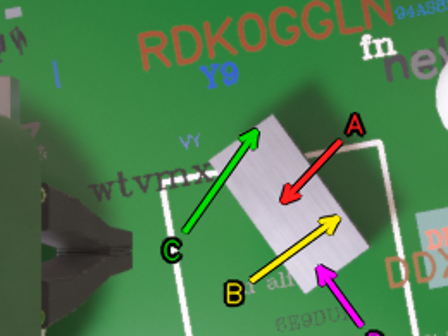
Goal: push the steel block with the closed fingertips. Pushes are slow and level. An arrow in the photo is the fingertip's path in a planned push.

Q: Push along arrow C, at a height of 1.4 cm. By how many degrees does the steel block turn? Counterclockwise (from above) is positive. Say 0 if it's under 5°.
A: -33
